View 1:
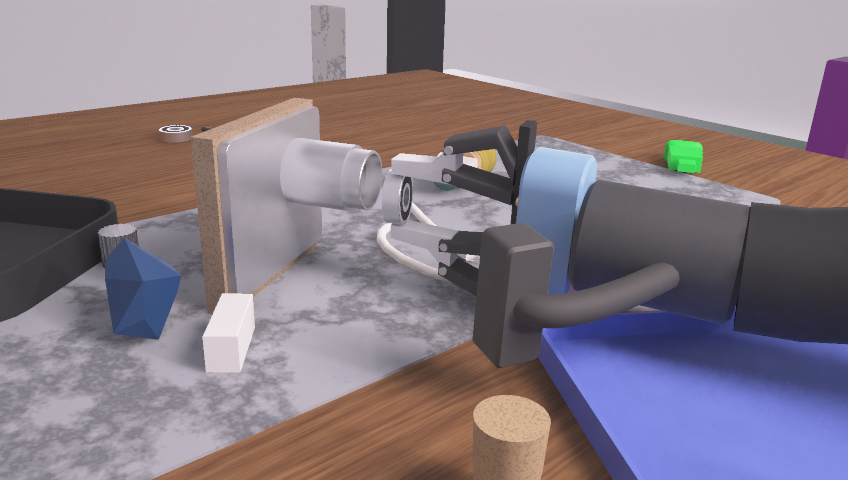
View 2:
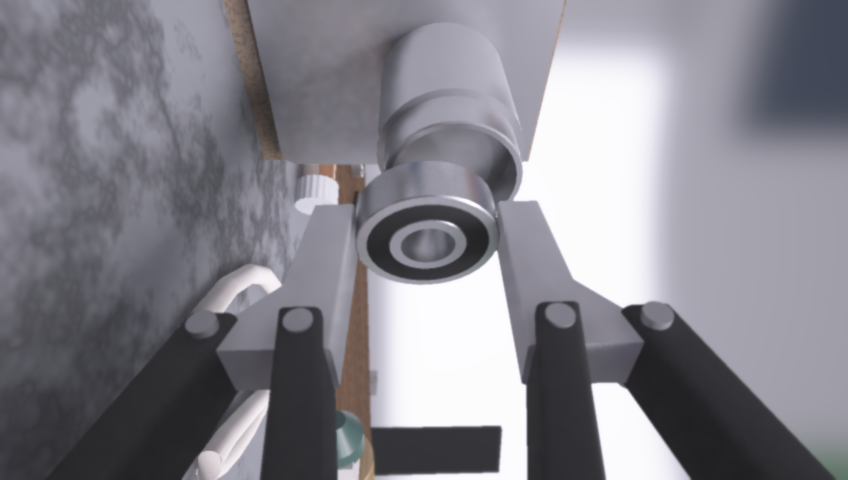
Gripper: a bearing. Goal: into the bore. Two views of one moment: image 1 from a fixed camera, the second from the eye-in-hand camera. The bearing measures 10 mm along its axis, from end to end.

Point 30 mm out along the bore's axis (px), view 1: (421, 187)
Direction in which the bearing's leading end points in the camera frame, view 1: [-0.97, -0.09, 0.22]
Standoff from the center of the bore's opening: 11.6 mm
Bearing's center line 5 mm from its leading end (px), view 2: (426, 229)
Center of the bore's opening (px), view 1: (371, 180)
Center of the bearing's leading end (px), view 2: (425, 212)
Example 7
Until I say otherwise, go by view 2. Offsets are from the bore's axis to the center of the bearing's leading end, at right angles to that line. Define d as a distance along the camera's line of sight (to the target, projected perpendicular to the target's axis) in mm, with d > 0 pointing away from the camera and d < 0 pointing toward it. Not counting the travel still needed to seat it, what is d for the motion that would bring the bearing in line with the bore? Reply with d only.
1.7
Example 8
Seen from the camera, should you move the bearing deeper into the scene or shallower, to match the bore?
Deeper
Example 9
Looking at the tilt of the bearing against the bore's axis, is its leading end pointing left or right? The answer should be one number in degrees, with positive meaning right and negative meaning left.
-1
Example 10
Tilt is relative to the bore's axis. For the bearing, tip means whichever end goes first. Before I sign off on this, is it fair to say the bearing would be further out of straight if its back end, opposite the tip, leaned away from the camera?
Yes
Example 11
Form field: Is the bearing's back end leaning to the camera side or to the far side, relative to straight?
The back end leans 5° to the far side.
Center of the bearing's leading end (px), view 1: (389, 196)
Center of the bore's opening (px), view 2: (453, 182)
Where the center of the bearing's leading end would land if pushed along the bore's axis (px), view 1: (370, 193)
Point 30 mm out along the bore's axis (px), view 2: (464, 278)
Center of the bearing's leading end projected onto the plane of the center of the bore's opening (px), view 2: (423, 179)
